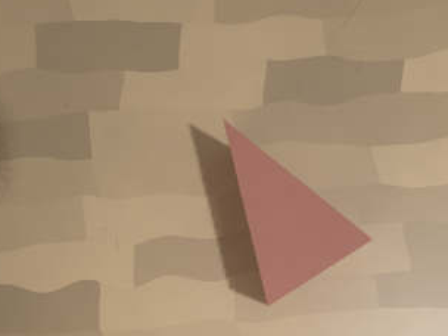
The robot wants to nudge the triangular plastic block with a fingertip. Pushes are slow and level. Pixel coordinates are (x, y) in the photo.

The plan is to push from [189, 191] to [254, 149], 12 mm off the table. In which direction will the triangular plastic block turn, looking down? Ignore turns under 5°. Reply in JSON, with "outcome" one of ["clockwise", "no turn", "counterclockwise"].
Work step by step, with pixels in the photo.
In the photo, it goes mostly right.
The center of mass is at [286, 228].
The push's line passes above the center of mass.
Pushing right, above the center of mass, turns it clockwise.
Answer: {"outcome": "clockwise"}
